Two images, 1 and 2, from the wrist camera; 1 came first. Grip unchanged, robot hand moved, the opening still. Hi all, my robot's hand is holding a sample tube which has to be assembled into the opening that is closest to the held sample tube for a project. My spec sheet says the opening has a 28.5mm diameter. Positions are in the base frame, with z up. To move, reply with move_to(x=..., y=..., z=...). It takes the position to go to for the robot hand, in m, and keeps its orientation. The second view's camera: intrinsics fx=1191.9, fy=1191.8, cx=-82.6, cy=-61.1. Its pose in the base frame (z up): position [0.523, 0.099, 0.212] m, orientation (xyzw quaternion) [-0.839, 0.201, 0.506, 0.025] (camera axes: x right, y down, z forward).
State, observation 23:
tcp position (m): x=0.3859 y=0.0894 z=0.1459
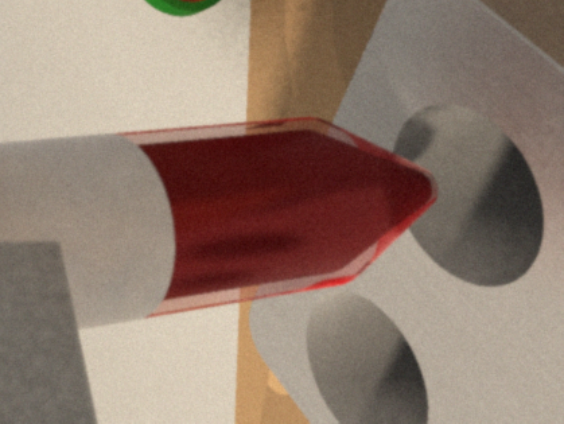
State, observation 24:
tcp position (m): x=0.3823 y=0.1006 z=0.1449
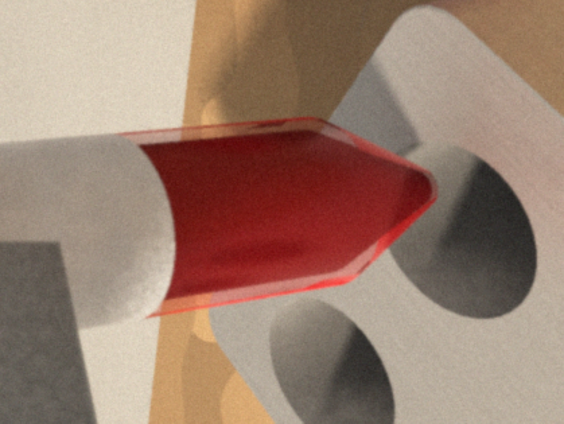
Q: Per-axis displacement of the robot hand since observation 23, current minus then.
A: x=-0.0036 y=0.0112 z=-0.0010
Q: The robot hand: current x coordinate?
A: 0.3823 m
